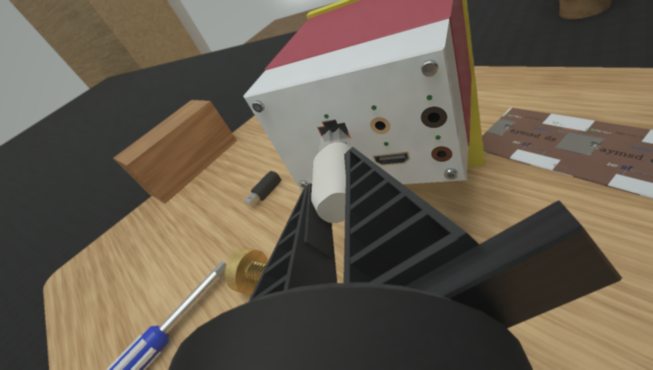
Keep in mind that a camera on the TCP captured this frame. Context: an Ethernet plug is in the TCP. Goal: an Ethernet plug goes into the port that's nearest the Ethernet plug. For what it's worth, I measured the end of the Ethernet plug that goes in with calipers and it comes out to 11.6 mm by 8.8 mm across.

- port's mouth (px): (334, 132)
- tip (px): (334, 141)
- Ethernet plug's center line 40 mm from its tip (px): (336, 201)
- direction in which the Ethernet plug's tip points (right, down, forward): [0.00, -0.59, 0.81]
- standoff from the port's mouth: 4.5 mm
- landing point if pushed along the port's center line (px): (337, 135)
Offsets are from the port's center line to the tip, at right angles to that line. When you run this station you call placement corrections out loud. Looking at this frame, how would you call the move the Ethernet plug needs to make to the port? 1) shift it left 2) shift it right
1
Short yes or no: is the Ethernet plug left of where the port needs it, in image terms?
No
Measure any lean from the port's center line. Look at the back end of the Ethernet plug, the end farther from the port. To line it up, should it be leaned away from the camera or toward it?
Away
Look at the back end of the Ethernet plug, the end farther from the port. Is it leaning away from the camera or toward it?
Toward it
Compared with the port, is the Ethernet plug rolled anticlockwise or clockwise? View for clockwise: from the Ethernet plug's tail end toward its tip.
anticlockwise
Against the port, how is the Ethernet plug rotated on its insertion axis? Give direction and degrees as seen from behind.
Anticlockwise 24°
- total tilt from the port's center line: 21°
